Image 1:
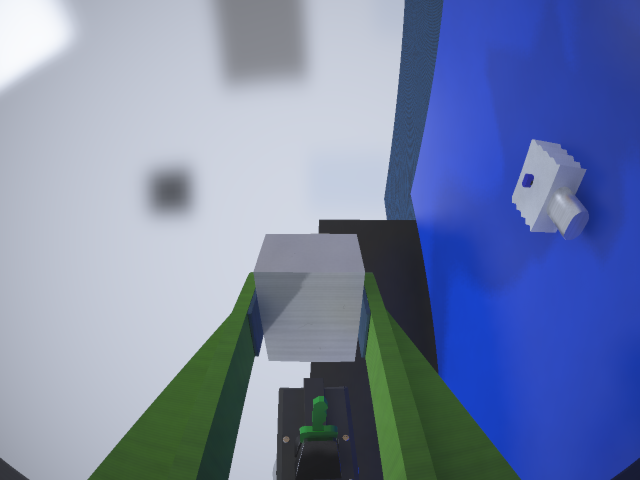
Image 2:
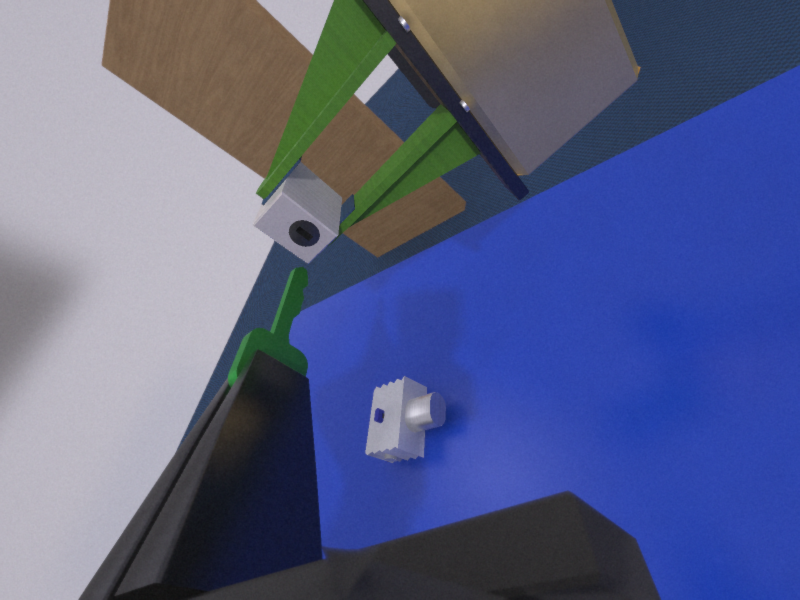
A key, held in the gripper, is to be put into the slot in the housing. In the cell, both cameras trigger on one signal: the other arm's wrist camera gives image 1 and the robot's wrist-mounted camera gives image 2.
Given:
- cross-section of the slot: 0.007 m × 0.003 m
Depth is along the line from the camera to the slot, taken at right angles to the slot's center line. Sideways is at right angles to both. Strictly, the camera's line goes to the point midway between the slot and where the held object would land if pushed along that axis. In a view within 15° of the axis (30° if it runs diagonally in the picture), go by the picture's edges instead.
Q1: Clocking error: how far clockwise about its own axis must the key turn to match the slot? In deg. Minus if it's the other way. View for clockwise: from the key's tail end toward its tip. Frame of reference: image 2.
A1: -3

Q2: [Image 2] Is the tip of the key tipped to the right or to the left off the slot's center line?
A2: Right

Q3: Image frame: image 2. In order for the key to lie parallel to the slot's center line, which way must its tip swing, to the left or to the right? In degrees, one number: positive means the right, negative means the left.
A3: -3

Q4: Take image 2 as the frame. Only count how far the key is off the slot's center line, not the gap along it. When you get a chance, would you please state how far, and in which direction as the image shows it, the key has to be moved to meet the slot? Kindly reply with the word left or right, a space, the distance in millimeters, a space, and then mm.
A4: left 2.2 mm

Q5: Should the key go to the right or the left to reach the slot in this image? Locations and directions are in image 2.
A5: The left

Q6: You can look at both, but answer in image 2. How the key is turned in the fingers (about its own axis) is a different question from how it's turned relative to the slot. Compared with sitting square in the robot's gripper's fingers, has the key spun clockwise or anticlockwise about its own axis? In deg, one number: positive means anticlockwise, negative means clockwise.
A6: 0

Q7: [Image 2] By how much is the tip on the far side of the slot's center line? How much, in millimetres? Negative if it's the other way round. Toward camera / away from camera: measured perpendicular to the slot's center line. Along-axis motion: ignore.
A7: -4.0
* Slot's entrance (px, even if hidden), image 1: (321, 343)
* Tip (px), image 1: (321, 398)
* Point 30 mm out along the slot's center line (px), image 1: (321, 389)
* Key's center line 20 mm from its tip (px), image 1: (319, 418)
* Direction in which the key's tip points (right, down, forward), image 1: [0.03, -0.85, -0.53]
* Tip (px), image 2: (302, 270)
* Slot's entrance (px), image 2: (304, 233)
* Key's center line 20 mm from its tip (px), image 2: (290, 309)
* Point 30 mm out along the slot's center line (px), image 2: (293, 278)
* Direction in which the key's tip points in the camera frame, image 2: [-0.02, -0.68, 0.73]
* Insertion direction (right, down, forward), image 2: [-0.08, -0.67, 0.74]
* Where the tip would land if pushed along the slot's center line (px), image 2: (311, 226)
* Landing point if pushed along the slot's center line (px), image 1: (321, 353)

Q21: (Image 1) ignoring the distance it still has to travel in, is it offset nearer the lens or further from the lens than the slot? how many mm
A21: nearer the lens, 4.6 mm

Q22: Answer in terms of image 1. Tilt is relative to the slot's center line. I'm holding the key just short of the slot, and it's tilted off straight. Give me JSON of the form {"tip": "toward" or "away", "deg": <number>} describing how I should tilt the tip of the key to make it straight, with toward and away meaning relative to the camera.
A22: {"tip": "away", "deg": 3}

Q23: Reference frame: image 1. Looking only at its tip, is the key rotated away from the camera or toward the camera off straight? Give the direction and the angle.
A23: Toward the camera, 3°
